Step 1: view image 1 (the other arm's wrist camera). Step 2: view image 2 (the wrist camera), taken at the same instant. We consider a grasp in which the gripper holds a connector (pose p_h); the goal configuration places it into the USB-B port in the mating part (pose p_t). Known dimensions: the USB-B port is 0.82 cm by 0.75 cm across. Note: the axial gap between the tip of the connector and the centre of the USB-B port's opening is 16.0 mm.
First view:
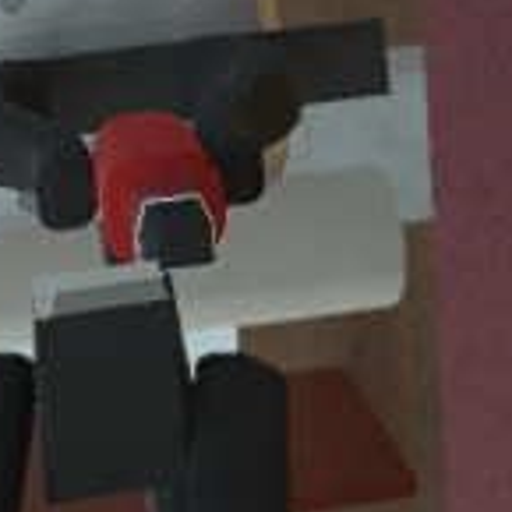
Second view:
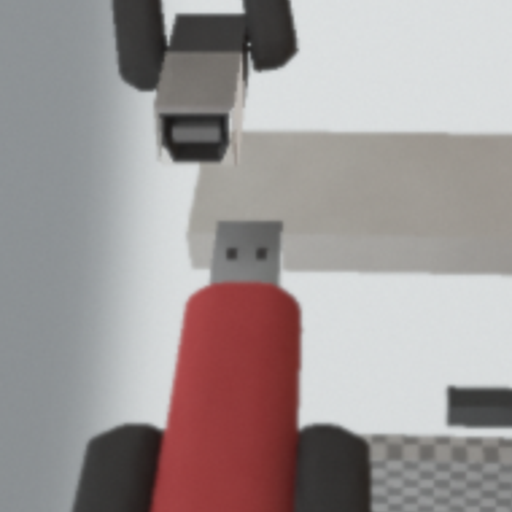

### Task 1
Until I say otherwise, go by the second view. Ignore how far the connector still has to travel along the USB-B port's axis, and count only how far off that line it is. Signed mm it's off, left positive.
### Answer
-9.0 mm
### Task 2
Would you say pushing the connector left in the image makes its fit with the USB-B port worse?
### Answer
No
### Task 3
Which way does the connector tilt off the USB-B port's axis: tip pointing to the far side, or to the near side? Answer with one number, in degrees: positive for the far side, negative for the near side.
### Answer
0
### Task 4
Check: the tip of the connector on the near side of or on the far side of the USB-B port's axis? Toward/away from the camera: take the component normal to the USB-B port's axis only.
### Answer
Far side
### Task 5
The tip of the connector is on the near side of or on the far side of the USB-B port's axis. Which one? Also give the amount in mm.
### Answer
Far side, 1.9 mm
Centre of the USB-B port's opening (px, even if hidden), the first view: [100, 326]
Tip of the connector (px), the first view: [175, 234]
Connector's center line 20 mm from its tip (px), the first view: [158, 195]
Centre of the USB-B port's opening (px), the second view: [195, 138]
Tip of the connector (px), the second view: [251, 242]
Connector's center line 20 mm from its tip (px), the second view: [238, 376]
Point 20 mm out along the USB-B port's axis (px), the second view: [176, 245]
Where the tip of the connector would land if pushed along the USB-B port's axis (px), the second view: [259, 157]
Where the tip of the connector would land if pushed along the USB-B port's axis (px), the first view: [192, 274]
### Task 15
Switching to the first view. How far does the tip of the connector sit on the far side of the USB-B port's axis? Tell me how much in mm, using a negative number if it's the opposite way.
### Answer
-1.7
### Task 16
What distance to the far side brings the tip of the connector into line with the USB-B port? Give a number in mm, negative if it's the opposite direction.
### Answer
1.7
